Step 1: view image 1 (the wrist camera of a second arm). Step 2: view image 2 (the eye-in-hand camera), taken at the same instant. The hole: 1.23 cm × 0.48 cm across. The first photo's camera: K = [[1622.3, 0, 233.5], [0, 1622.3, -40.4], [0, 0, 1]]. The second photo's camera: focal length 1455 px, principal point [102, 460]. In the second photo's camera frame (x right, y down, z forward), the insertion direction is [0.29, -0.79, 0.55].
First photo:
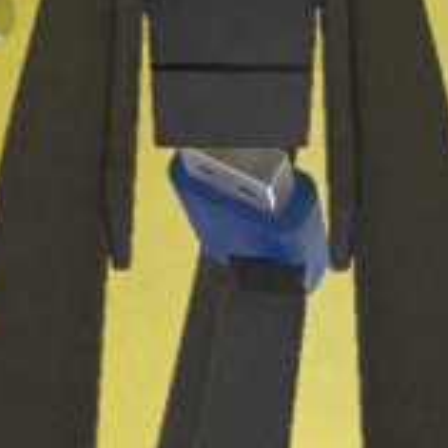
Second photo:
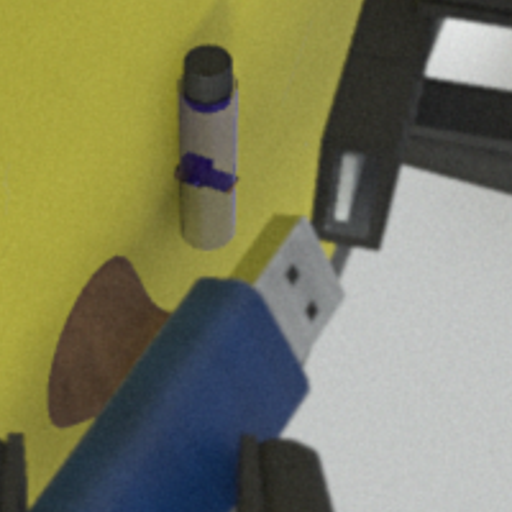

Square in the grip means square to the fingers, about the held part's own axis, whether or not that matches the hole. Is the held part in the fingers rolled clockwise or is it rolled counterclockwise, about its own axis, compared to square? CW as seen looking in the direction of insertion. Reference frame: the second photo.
Counterclockwise

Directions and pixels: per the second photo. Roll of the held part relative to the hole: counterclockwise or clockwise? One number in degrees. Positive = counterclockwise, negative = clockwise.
+29

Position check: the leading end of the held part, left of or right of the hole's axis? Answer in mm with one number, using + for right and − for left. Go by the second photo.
-2.5

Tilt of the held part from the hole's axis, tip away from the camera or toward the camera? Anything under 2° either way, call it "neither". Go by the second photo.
Toward

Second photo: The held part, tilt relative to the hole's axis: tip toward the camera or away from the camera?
Toward

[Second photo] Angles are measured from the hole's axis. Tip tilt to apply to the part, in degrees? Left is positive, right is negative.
+16°
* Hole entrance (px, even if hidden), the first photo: [231, 114]
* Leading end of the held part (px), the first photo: [231, 147]
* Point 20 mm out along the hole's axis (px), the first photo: [230, 216]
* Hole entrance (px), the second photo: [351, 195]
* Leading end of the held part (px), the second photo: [311, 254]
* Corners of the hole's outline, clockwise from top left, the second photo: [336, 150], [380, 158], [366, 238], [325, 230]
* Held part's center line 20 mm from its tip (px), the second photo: [217, 390]
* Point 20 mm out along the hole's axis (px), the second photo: [314, 328]
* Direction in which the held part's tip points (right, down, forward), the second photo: [0.54, -0.75, 0.38]
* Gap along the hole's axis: 9.9 mm
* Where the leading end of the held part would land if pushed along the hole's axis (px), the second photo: [329, 191]
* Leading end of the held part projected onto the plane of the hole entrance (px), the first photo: [231, 94]

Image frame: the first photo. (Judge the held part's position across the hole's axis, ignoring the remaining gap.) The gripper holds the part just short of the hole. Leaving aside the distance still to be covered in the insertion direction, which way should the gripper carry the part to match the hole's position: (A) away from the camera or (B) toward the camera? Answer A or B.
B
